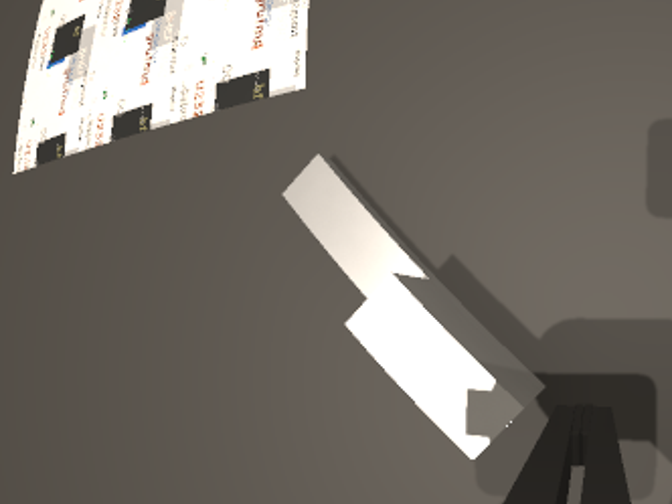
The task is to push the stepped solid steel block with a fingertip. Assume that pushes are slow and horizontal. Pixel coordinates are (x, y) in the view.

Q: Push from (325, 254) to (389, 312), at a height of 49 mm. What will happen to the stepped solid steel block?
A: It slides along with almost no turn.
